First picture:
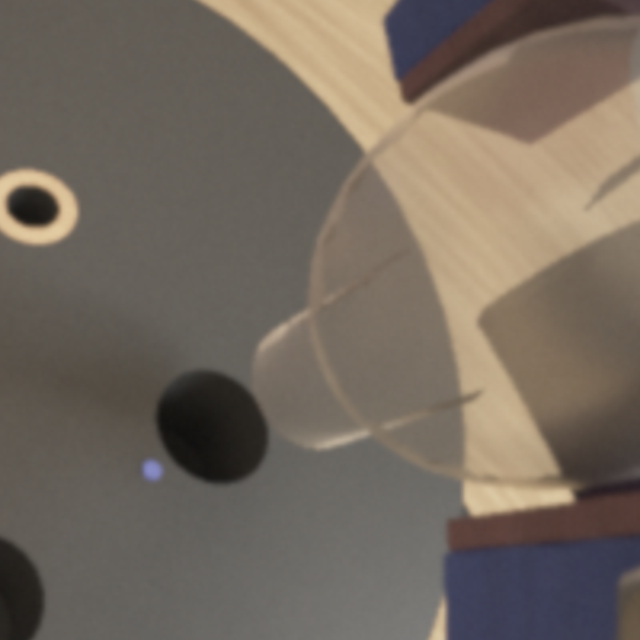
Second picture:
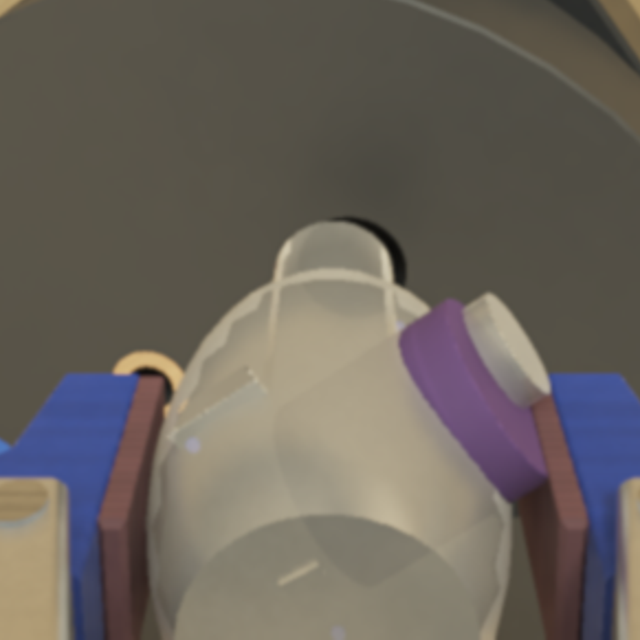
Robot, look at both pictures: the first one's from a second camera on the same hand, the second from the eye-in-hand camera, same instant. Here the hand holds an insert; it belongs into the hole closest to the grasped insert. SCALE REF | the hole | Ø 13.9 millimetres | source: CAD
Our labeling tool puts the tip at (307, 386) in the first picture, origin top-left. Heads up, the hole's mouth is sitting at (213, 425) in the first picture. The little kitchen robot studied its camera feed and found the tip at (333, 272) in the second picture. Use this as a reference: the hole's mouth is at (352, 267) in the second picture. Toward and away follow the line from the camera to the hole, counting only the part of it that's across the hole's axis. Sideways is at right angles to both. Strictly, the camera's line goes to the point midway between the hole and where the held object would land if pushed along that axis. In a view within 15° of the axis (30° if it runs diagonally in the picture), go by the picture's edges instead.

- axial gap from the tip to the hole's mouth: 12 mm
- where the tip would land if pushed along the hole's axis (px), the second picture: (348, 226)
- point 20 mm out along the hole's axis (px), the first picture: (295, 353)
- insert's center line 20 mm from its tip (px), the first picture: (420, 334)
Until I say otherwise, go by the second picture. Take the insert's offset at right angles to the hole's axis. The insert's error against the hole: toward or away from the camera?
Toward
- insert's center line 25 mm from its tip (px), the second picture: (331, 400)
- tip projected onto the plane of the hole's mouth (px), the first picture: (257, 425)
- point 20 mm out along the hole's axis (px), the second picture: (326, 354)
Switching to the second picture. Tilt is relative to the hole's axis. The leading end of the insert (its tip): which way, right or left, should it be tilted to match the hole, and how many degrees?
Right, 8°
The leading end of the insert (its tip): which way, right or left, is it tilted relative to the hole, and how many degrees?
Left, 8°
